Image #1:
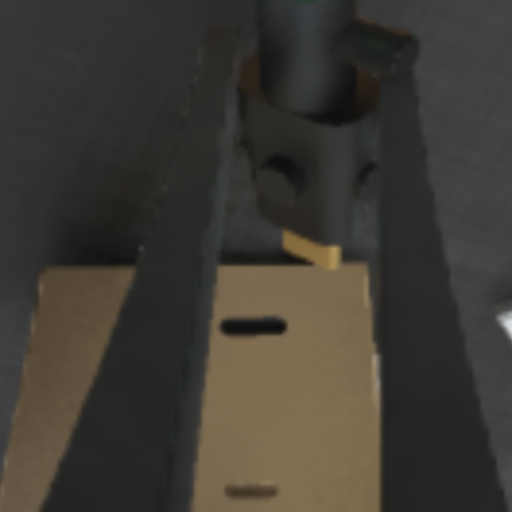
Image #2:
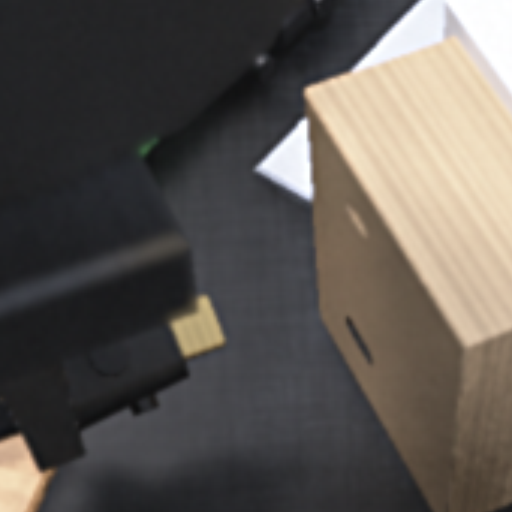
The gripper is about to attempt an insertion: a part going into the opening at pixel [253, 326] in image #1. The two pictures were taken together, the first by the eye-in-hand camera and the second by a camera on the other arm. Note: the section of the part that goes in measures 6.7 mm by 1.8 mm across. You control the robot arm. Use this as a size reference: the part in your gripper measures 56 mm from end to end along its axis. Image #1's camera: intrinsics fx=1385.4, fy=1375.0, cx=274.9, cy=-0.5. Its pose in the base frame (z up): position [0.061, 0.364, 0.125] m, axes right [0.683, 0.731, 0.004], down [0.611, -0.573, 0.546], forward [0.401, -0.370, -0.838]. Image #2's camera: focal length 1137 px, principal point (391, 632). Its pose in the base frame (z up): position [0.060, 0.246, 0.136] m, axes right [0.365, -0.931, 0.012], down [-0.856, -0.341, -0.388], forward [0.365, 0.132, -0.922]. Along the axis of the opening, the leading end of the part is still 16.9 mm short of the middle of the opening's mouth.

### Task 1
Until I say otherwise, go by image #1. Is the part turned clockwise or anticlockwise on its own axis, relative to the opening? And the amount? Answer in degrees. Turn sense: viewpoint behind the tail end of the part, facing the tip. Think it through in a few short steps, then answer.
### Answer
Across its tip, its midline runs from (285, 242) to (339, 267)
Matched to the opening, that would run from (279, 255) to (343, 253)
So it's rolled about 34° clockwise
Answer: Clockwise, 34°
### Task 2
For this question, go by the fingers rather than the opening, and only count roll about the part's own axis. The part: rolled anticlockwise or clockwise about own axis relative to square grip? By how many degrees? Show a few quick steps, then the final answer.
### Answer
Across its tip, its midline runs from (285, 242) to (339, 267)
Square in the fingers, that would run from (279, 253) to (343, 255)
So it's rolled about 31° clockwise
Answer: Clockwise, 31°
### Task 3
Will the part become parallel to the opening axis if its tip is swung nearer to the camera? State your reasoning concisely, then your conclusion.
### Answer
If it were straight, the part would be seen about 46° from end-on
It's seen about 44° from end-on
Its tail end leans 46 - 44 = 2° nearer to the camera, so its tip points further from the camera
Answer: Yes
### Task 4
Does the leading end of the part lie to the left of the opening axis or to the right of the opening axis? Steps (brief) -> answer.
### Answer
Tip at (311, 254), opening at (253, 326)
Gap along the axis ≈ 16.9 mm
Pushed straight in, it lands at (311, 365)
Its miss has a component of 57.9 px to the right
Scale that way ≈ 8.89 px/mm
Offset = 57.9 / 8.89 = 6.5 mm
Answer: Right
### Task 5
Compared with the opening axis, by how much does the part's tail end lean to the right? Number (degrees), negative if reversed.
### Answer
-1
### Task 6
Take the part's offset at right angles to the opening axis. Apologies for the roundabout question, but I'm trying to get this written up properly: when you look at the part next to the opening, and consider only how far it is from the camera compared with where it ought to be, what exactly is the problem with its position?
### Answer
It's too close to the camera
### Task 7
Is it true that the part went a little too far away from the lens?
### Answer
No
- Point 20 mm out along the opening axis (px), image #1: (248, 194)
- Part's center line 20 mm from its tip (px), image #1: (308, 108)
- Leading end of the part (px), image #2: (215, 320)
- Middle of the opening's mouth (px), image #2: (359, 340)
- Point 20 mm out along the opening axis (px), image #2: (219, 396)
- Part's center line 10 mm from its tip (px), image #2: (141, 347)
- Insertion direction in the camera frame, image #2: [0.90, -0.41, 0.18]
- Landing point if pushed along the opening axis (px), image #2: (336, 274)
